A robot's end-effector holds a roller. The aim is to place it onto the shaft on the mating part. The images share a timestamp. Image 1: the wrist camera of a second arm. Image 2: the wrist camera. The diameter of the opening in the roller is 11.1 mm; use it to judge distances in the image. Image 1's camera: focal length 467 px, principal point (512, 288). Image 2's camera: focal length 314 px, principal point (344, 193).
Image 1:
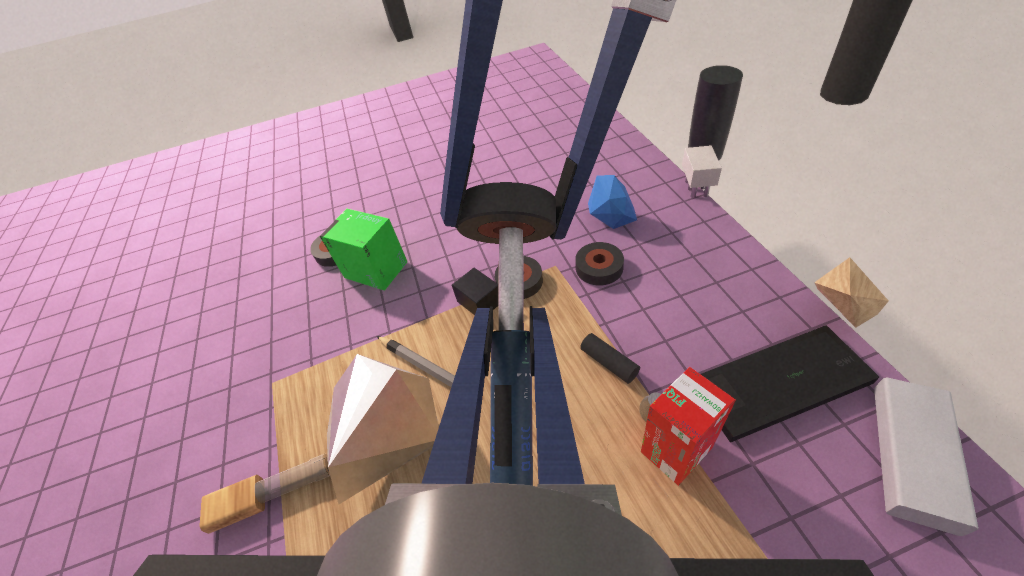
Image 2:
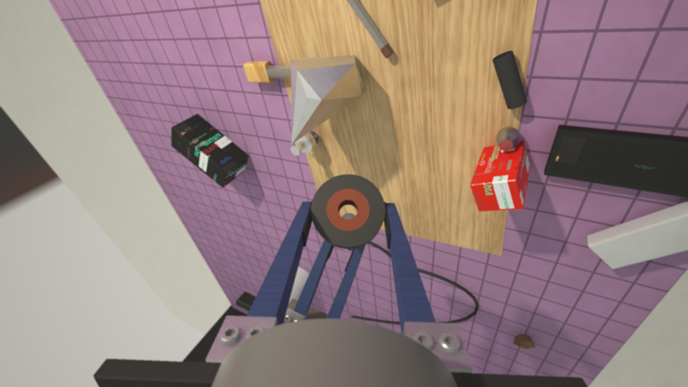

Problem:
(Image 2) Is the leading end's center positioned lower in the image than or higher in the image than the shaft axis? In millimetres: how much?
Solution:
4.0 mm higher
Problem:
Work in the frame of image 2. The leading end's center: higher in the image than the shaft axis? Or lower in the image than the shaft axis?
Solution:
Higher
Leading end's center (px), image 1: (506, 230)
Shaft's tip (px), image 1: (510, 231)
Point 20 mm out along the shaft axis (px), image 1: (510, 184)
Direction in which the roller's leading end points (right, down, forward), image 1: [0.00, 0.98, -0.19]
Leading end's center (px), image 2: (348, 213)
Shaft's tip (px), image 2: (349, 221)
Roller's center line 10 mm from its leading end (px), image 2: (348, 210)
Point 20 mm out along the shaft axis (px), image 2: (348, 214)
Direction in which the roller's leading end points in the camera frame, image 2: [0.03, 0.27, 0.96]
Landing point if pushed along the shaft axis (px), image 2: (348, 214)
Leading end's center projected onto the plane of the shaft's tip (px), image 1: (506, 233)
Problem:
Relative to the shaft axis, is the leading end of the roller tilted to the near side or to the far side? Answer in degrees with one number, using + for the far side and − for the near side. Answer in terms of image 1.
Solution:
-0.1
